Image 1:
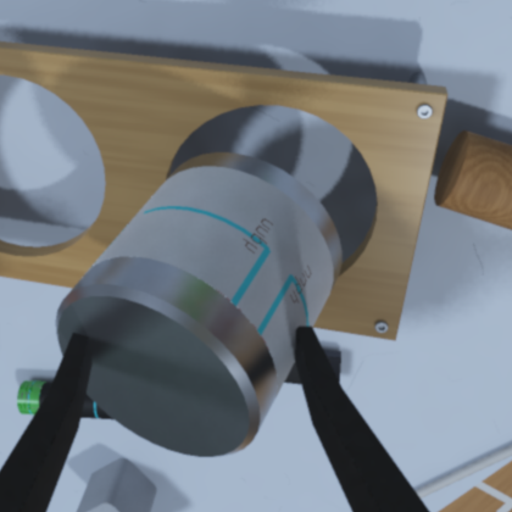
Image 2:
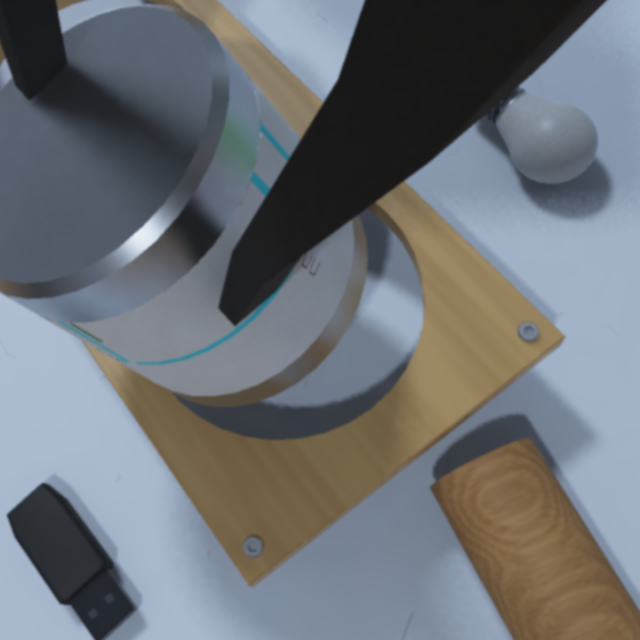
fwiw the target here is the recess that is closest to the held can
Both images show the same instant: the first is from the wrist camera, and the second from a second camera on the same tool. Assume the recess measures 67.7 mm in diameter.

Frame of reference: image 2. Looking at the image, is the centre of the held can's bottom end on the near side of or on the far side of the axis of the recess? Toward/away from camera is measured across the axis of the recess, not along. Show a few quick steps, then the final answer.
Image 2: leading end at [245, 282], recess at [276, 297]
Image 1: leading end at [250, 231], recess at [267, 205]
Let g be the gap along the axis, d the offset away from image 2's camera, and s the offset to the right in image 2
s ≈ -5.7 mm
In image 2 it looks 5.5 mm out along the axis: 0.36 g + 0.93 d + 0.04 s = 5.5
In image 1 it looks 9.0 mm out along the axis: 0.46 g - 0.2 d - 0.87 s = 9.0
Solving: g = 9.8 mm, d = 2.4 mm
=> Far side

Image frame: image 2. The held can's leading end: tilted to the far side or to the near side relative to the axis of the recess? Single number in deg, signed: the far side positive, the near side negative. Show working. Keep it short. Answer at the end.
Leading end at [245, 282]
50 mm back along its center line: [120, 176]
If it were straight, that would be at [205, 182]
The difference has a component of 44.1 px to the far side
At about 4.69 px/mm, that's 44.1 / 4.69 = 9.4 mm
Its rear end leans asin(9.4 / 50) = 11° that way, so its leading end points to the near side
=> -11

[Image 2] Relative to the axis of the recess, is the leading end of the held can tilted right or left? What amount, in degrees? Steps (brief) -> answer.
Leading end at [245, 282]
50 mm back along its center line: [120, 176]
If it were straight, that would be at [205, 182]
The difference has a component of 79.6 px left
At about 5.44 px/mm, that's 79.6 / 5.44 = 14.6 mm
Its rear end leans asin(14.6 / 50) = 17° that way, so its leading end points right
=> Right, 17 degrees

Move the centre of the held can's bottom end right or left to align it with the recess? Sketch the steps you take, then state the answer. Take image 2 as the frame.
Leading end at [245, 282], recess at [276, 297]
Gap along the axis ≈ 9.9 mm
Pushed straight in, it lands at [251, 296]
Its miss has a component of 23.8 px left
Scale that way ≈ 4.19 px/mm
Offset = 23.8 / 4.19 = 5.7 mm
=> Right

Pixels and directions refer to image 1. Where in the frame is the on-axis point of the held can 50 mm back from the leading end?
[174, 341]

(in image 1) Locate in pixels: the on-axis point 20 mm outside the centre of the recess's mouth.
[260, 235]

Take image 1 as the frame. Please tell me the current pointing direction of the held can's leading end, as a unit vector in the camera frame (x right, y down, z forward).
[0.49, -0.56, 0.67]

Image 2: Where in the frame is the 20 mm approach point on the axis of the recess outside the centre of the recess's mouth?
[266, 266]

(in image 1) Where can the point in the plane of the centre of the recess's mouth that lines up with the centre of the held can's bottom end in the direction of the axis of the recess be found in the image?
[253, 216]

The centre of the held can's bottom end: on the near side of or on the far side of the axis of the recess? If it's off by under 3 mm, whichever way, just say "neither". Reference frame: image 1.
Far side
